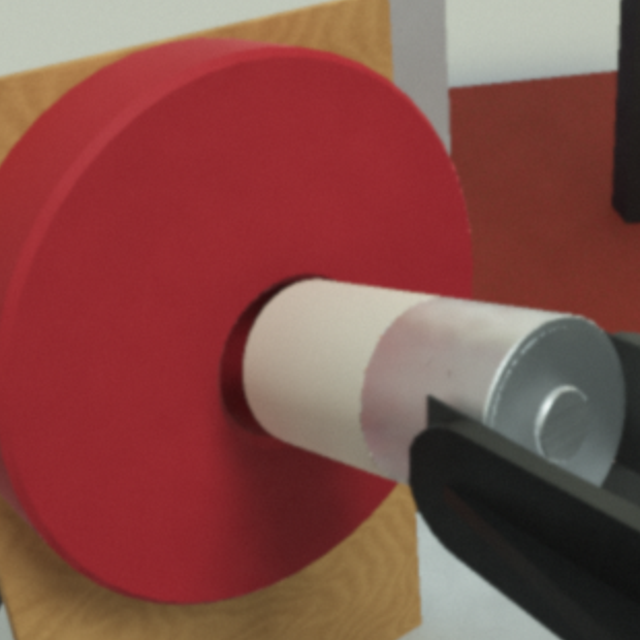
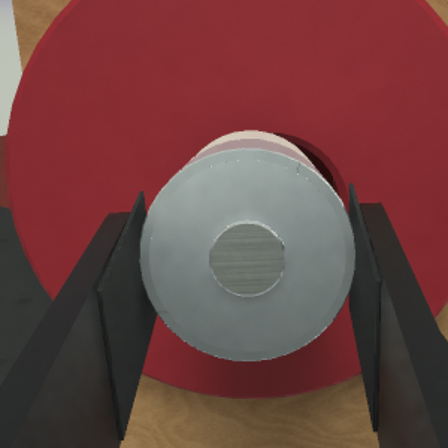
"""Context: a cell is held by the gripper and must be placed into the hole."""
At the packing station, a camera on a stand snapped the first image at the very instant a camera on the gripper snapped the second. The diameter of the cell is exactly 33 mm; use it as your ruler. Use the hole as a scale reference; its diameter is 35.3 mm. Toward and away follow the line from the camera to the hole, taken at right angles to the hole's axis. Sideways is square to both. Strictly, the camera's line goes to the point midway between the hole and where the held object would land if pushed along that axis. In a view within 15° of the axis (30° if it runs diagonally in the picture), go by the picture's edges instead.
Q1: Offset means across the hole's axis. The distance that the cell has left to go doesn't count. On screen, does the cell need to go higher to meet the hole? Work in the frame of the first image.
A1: No

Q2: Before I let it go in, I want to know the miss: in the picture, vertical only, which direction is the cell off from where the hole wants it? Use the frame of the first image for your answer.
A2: Up

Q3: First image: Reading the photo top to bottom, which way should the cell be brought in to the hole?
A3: Toward the bottom

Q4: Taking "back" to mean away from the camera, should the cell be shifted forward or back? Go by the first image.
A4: back

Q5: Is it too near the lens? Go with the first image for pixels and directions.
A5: Yes

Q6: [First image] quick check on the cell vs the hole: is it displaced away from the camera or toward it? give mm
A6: toward the camera, 6.9 mm

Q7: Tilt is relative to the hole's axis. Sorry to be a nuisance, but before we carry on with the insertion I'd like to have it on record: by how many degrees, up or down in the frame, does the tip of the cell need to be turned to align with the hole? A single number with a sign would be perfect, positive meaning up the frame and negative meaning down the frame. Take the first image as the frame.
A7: +8°

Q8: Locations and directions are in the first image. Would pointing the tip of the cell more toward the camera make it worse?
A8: No
